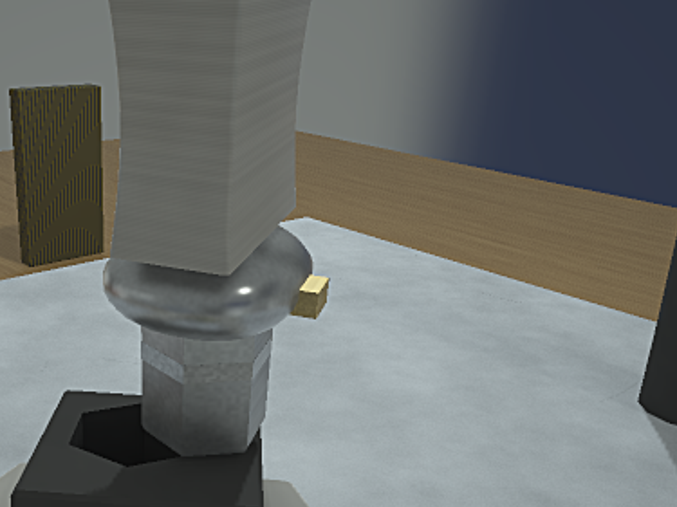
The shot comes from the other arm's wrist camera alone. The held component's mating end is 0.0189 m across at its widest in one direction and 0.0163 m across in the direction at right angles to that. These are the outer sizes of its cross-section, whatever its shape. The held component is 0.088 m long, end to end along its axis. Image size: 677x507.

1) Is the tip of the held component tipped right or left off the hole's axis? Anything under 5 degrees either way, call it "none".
none
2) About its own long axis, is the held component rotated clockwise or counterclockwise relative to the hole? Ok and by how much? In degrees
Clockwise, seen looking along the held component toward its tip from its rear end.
17 degrees clockwise
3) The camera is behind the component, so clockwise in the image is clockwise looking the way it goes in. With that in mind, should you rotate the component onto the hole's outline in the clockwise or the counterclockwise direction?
Rotate it in the counterclockwise direction.
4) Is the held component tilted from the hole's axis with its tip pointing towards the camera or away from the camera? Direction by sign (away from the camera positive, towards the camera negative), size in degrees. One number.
5
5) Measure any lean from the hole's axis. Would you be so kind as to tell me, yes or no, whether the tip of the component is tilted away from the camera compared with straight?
Yes
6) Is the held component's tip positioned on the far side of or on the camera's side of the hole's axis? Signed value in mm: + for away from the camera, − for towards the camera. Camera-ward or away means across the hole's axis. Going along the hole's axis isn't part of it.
-1.0
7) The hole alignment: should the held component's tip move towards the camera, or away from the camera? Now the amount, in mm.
1.0 mm away
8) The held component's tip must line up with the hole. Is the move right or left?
left
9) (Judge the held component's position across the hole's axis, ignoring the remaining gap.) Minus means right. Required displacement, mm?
10.2 mm
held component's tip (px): [204, 426]
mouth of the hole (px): [137, 432]
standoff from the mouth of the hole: 1.9 mm
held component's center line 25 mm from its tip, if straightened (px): [213, 263]
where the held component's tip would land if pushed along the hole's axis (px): [203, 437]
